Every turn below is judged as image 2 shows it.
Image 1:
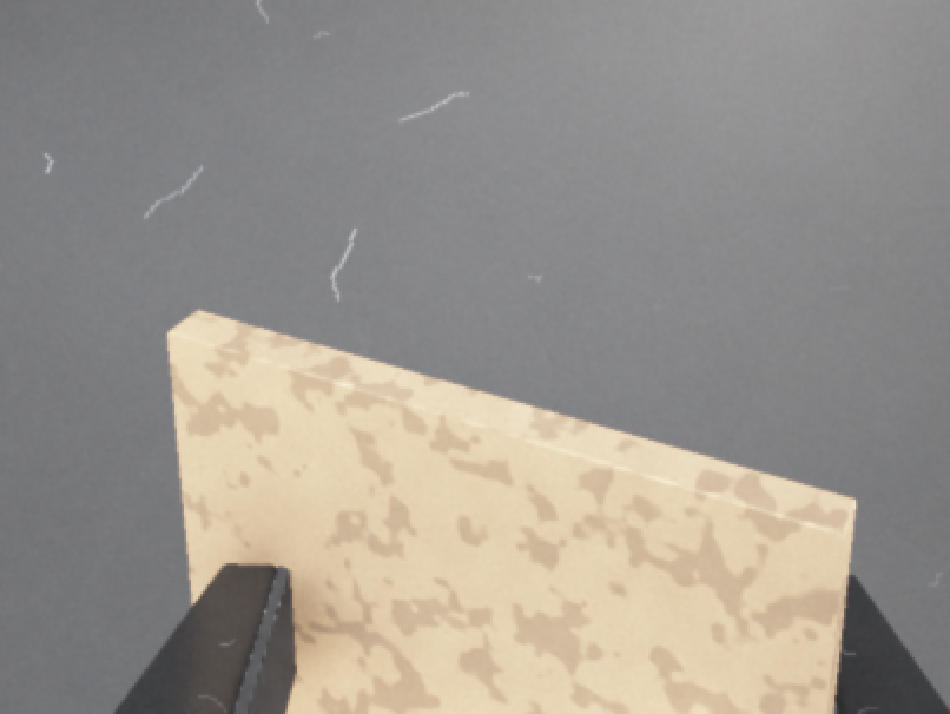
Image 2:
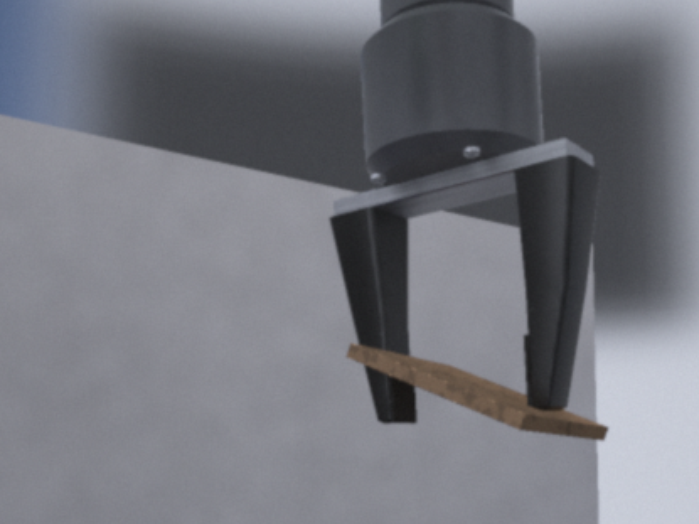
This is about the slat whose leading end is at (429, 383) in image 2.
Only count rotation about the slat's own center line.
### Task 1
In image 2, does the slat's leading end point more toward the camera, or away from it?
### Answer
toward

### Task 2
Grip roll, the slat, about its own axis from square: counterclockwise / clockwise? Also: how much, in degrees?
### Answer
clockwise, 24°

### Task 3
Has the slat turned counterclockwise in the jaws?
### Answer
no
